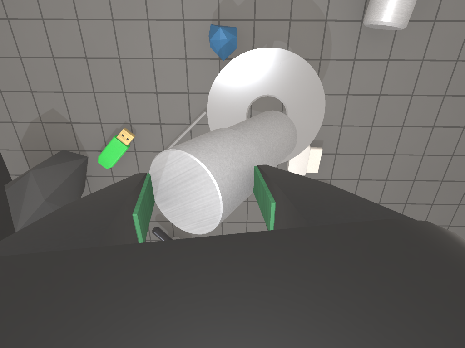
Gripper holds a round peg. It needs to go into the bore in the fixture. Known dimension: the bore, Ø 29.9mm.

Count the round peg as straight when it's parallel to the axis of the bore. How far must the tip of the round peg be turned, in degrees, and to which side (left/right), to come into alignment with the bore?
29 degrees, left
